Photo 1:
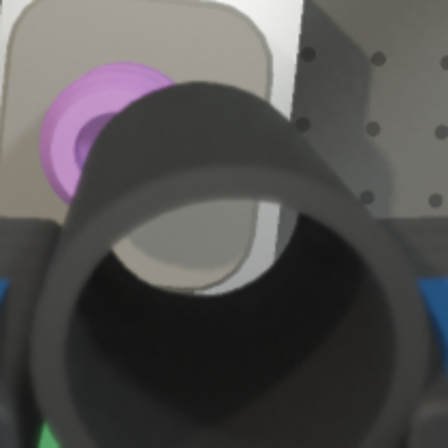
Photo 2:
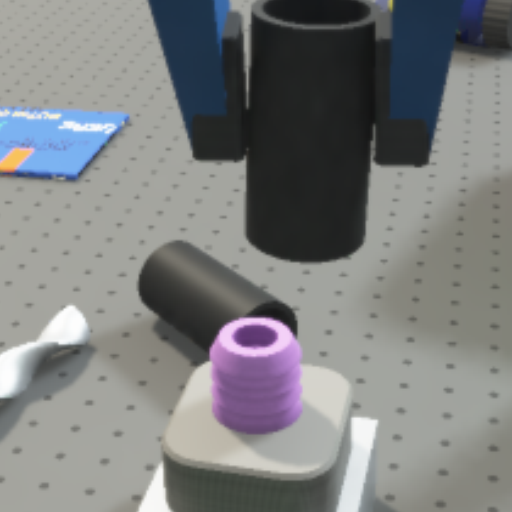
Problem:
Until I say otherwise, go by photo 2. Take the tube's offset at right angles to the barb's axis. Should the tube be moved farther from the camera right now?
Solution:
Yes

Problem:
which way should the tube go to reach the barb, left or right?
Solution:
left

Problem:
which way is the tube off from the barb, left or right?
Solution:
right

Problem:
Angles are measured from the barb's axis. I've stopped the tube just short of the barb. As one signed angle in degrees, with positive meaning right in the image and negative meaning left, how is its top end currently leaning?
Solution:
3°

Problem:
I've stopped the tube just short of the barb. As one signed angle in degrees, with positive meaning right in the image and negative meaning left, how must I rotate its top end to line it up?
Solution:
-3°
